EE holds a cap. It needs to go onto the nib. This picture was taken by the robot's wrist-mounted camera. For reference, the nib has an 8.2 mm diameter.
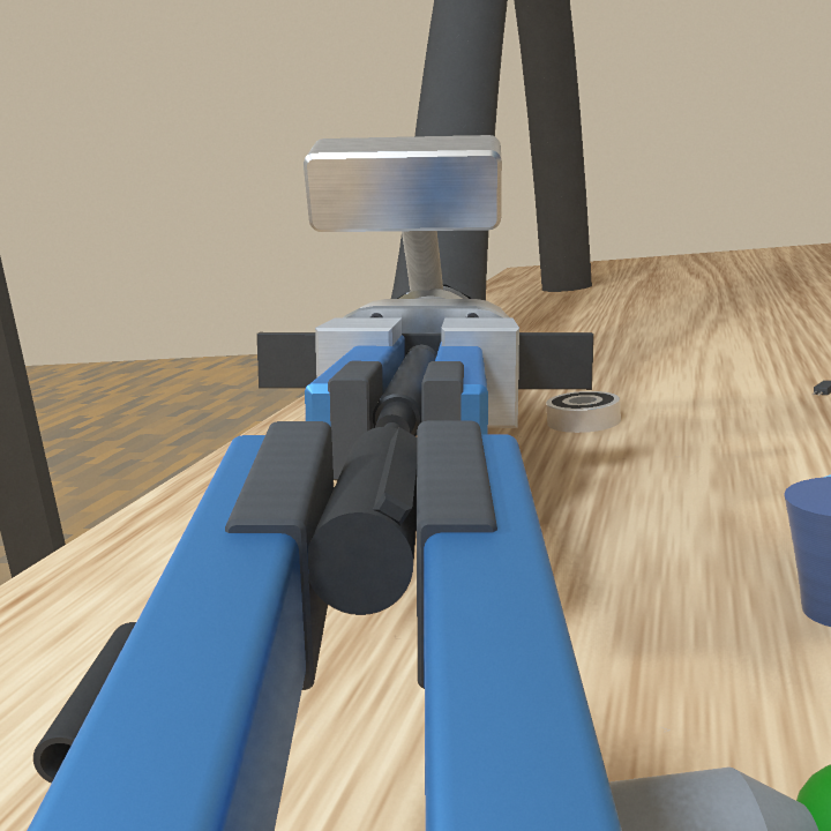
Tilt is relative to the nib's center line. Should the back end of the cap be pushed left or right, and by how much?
Left, 2°
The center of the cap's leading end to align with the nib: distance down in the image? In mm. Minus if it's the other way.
2
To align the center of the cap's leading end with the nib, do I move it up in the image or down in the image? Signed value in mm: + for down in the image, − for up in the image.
2
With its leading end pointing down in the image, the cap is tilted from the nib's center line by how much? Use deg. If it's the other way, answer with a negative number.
0
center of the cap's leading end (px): x=385, y=462
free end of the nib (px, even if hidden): x=388, y=441
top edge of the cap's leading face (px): x=385, y=426
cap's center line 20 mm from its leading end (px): x=376, y=495
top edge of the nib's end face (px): x=388, y=435
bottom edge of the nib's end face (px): x=388, y=447
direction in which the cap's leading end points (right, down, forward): [0.02, -0.19, 0.98]
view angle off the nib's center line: 13°
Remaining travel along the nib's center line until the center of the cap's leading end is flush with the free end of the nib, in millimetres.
Unclear from nearly end-on: probably 17 to 35 mm. A look from the side would help.
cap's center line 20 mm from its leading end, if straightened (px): x=372, y=495
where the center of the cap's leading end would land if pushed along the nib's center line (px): x=398, y=430
